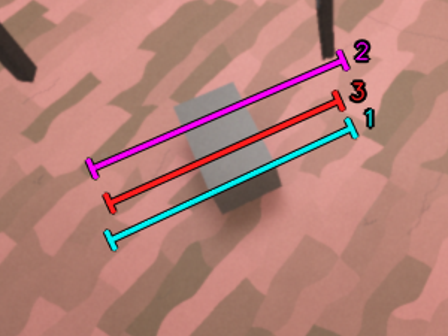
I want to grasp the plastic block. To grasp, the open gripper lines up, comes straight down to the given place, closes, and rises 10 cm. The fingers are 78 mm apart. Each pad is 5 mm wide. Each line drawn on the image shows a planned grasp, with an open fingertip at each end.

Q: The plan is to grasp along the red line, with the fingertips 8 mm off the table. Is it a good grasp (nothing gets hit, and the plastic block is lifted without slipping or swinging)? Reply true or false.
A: true
